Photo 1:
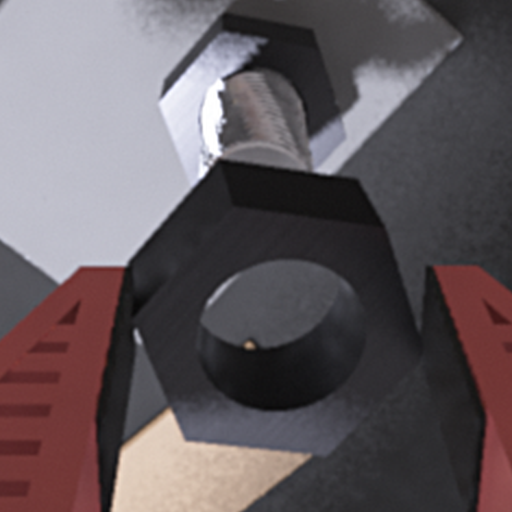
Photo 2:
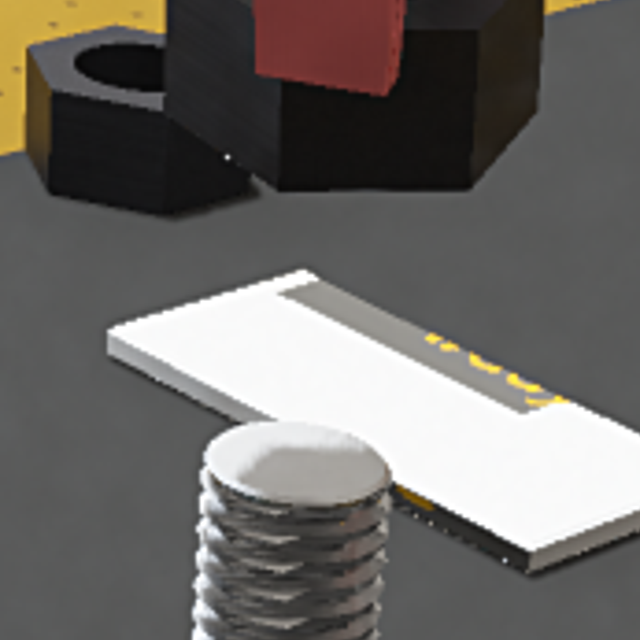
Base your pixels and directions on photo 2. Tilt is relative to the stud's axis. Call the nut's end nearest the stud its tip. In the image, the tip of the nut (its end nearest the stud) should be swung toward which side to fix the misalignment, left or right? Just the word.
left

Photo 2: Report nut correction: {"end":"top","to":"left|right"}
{"end":"top","to":"right"}

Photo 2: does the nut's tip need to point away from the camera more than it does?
no

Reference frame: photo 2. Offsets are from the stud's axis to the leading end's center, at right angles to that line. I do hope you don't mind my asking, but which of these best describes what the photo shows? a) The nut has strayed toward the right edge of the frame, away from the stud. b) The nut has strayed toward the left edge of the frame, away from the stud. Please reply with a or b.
a

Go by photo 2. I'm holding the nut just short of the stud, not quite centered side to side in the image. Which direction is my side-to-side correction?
Leftward.

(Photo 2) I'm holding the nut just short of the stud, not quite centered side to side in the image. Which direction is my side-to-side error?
Rightward.
